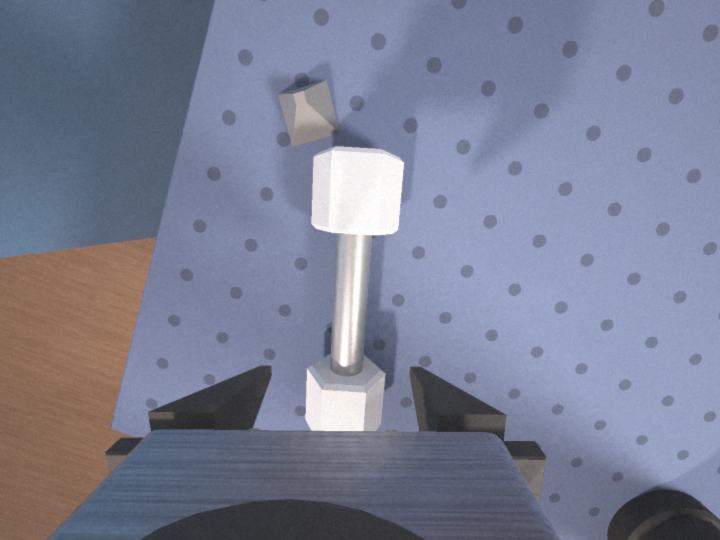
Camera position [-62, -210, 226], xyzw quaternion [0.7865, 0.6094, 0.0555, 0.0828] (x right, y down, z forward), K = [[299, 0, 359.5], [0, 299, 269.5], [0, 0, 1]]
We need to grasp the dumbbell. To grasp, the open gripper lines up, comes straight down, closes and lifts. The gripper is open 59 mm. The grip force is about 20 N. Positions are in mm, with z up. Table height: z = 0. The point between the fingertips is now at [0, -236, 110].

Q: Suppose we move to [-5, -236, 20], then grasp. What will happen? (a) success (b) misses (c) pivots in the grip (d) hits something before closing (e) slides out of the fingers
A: a

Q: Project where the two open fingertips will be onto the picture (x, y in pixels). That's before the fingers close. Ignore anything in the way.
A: [307, 297] and [389, 298]

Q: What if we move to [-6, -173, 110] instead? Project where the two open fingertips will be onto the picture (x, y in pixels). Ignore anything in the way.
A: [414, 322] and [559, 322]

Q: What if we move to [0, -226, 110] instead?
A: [294, 365] and [433, 365]

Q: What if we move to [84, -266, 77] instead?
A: [284, 476] and [383, 477]

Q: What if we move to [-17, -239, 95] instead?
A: [263, 321] and [390, 322]

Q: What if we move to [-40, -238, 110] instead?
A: [236, 282] and [383, 282]

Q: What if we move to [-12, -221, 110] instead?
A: [298, 336] and [440, 337]
